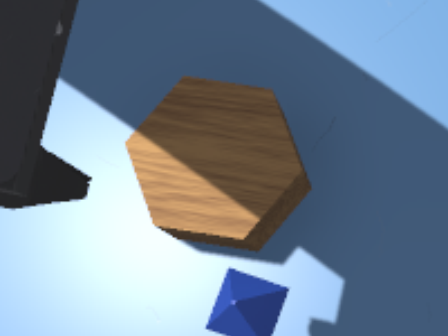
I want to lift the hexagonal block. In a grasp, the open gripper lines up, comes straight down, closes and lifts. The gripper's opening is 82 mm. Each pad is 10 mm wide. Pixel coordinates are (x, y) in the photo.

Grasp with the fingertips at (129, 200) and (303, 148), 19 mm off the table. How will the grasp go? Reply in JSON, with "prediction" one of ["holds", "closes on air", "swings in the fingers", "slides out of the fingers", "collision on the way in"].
{"prediction": "holds"}
